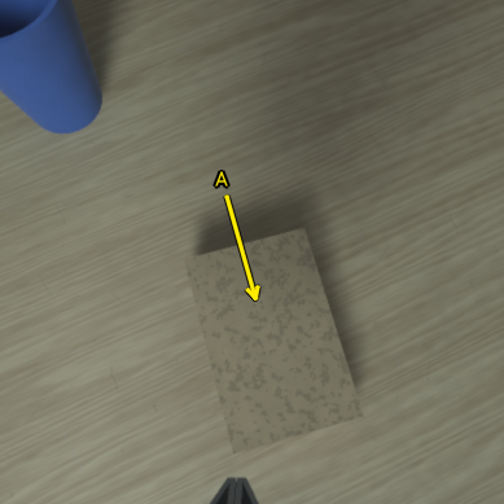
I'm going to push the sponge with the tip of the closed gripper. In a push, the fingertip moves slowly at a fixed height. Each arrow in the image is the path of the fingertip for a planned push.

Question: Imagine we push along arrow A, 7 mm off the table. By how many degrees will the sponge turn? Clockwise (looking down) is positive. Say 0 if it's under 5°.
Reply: 0
